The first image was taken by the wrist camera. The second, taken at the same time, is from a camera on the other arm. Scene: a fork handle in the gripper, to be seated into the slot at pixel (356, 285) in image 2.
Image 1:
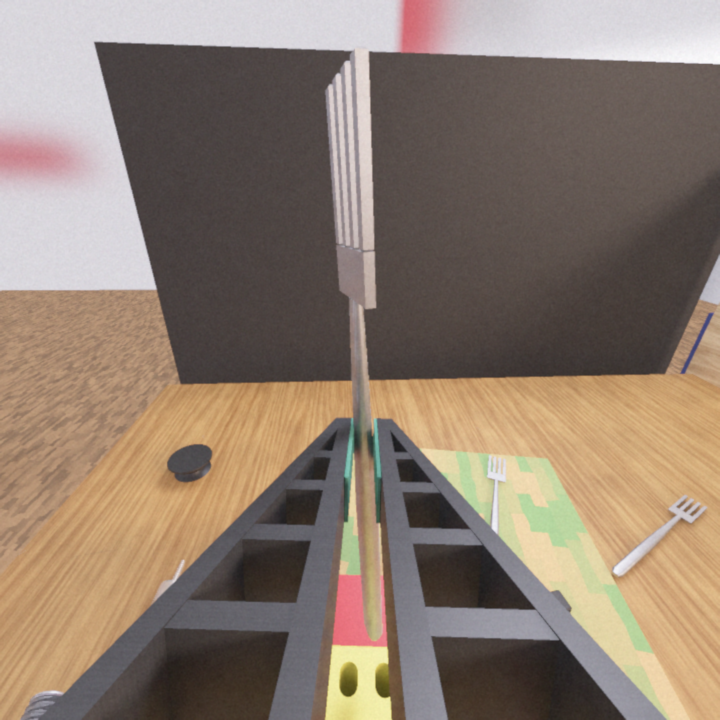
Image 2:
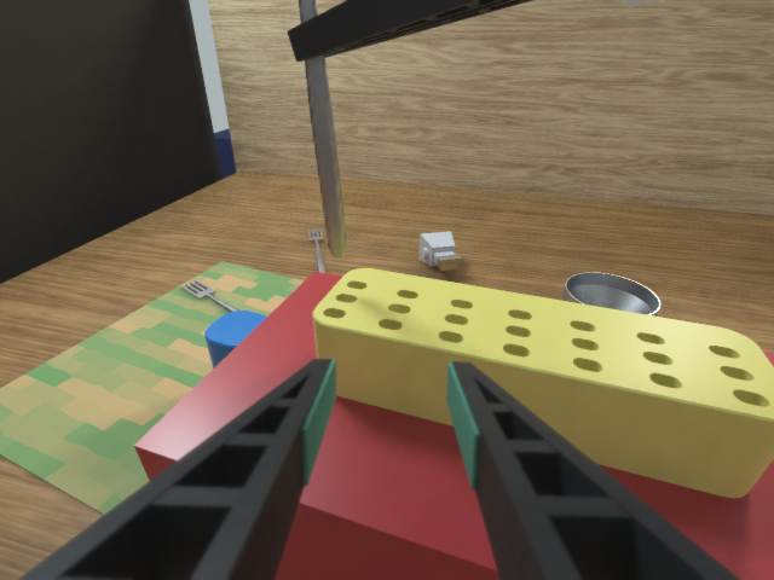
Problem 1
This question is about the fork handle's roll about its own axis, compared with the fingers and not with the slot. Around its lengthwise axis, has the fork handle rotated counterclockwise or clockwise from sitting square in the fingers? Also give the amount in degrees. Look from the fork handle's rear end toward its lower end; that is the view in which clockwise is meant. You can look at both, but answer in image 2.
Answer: counterclockwise, 19 degrees
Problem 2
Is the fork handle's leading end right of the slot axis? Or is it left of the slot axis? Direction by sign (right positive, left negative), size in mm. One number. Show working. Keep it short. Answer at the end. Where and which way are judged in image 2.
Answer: Lower end at (339, 255), slot at (356, 285)
Gap along the axis ≈ 16.0 mm
Pushed straight in, it lands at (340, 286)
Its miss has a component of 16.4 px left
Scale that way ≈ 2.18 px/mm
Offset = 16.4 / 2.18 = 7.5 mm
Final answer: -7.5
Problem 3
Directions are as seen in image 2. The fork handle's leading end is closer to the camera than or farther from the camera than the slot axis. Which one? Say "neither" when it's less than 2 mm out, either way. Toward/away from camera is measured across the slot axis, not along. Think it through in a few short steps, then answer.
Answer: Image 2: lower end at (339, 255), slot at (356, 285)
Image 1: lower end at (373, 632), slot at (384, 679)
Let g be the gap along the axis, d the offset away from image 2's camera, and s the offset to the right in image 2
s ≈ -7.5 mm
In image 2 it looks 13.2 mm out along the axis: 0.87 g + 0.5 d + 0.01 s = 13.2
In image 1 it looks -5.0 mm across the axis (right is positive): 0.84 d + 0.54 s = -5.0
Solving: g = 15.9 mm, d = -1.1 mm
Final answer: neither
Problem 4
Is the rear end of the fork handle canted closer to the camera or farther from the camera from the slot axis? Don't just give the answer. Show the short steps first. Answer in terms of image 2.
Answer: If it were straight, the fork handle would be seen about 64° from end-on
It's seen about 62° from end-on
Its rear end leans 64 - 62 = 2° closer to the camera, so its lower end points farther from the camera
Final answer: closer
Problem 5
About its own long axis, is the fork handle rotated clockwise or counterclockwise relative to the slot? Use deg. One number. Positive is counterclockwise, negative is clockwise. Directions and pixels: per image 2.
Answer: +19
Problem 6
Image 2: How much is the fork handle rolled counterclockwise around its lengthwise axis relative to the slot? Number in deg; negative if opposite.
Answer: +19
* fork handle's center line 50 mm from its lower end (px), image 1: (367, 528)
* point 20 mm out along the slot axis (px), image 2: (355, 245)
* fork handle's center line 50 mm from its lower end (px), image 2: (324, 137)
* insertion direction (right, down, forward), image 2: [-0.01, 0.86, 0.51]
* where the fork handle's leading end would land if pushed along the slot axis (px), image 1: (372, 657)
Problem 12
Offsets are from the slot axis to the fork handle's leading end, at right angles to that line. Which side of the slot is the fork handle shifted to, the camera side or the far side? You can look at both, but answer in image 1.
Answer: The far side, 5.9 mm.
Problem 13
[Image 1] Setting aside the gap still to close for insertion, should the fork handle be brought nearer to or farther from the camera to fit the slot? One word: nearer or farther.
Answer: nearer
